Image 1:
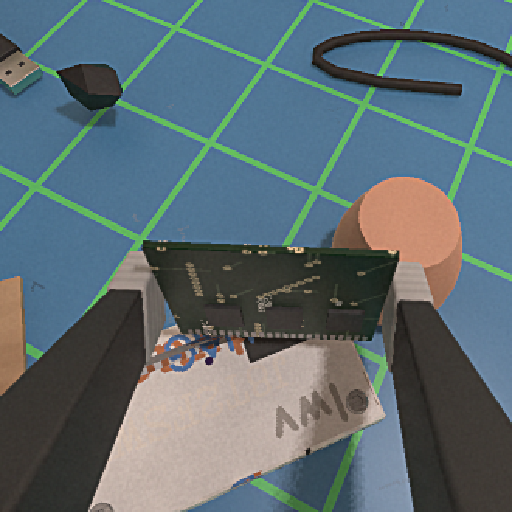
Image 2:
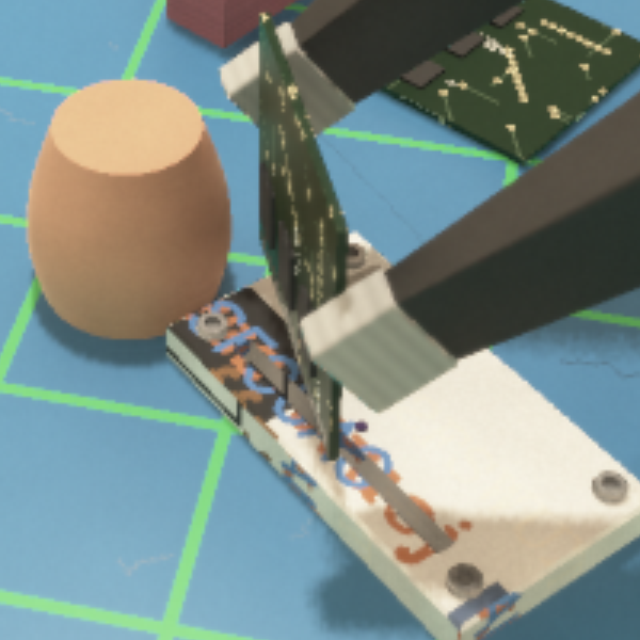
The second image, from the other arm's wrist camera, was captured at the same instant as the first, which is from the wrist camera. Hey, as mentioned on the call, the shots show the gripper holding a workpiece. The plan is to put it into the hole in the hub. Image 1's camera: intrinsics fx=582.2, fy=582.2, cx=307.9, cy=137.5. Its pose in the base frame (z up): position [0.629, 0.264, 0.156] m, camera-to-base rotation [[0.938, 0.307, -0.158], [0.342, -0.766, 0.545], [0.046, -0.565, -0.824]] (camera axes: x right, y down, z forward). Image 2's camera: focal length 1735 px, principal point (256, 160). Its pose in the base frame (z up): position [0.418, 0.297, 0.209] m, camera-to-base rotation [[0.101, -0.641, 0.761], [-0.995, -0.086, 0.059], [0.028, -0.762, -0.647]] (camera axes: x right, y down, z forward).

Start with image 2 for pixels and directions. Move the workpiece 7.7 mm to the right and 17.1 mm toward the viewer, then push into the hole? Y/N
No. Swing the workpiece's back end 2 degrees away from the viewer, pivoting on its lower end. Turn it 24 degrees anticlockwise, as seen from its back end. Then make that move, and slide it straight in.
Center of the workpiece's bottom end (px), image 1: (276, 334)
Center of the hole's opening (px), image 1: (203, 343)
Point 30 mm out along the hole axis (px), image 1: (189, 305)
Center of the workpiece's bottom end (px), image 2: (296, 344)
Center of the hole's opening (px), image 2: (338, 440)
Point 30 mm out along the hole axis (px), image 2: (350, 303)
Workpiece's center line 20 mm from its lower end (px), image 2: (298, 257)
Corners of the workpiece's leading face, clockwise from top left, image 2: (260, 243), (269, 241), (338, 458), (327, 459)
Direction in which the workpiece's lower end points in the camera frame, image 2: [0.00, 0.74, 0.67]
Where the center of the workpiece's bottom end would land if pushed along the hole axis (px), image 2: (296, 356)
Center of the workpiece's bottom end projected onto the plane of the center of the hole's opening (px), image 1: (276, 338)
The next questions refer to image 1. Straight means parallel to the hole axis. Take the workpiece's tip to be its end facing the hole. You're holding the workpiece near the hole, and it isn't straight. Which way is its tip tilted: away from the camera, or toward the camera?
toward
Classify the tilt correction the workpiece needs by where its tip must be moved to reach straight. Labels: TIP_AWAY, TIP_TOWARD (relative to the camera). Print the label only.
TIP_AWAY
